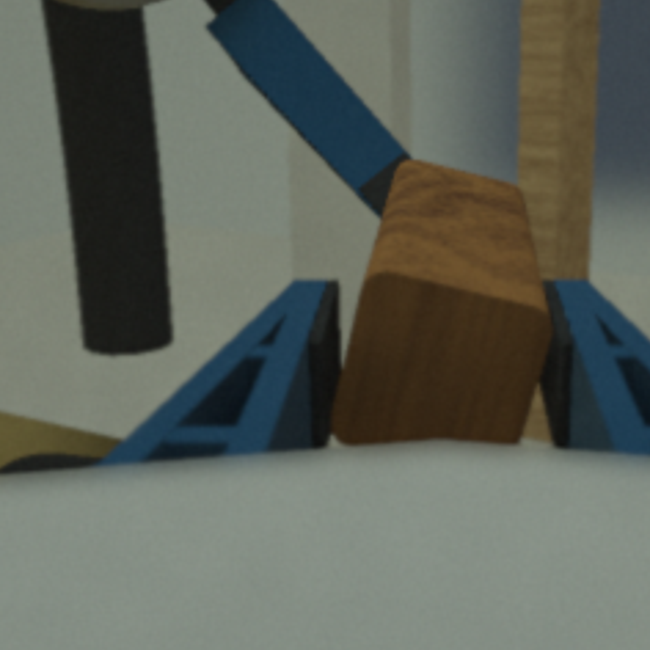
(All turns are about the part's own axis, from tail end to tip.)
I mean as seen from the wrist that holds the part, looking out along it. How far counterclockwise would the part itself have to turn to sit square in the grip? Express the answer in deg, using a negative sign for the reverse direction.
14

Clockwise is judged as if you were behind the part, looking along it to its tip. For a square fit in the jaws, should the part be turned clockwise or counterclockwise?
Counterclockwise

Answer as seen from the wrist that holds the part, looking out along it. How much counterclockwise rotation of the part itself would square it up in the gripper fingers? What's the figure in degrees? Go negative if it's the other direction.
14

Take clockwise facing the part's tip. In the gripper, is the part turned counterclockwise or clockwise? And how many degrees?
Counterclockwise, 14°
